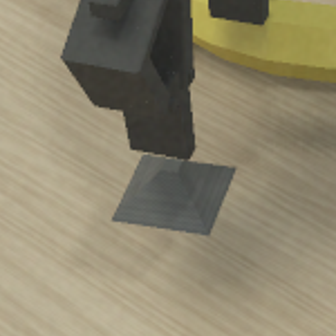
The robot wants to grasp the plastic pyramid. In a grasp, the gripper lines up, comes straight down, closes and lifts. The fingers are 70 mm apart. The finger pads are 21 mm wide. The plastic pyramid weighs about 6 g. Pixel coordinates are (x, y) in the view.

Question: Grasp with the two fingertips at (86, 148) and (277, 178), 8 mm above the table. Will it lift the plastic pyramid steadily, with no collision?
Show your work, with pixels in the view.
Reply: Way in: clear.
The fingers overlap it by 6 mm from their tips.
They meet a corner or a slope.
That's too steep for friction to hold.
Answer: No.
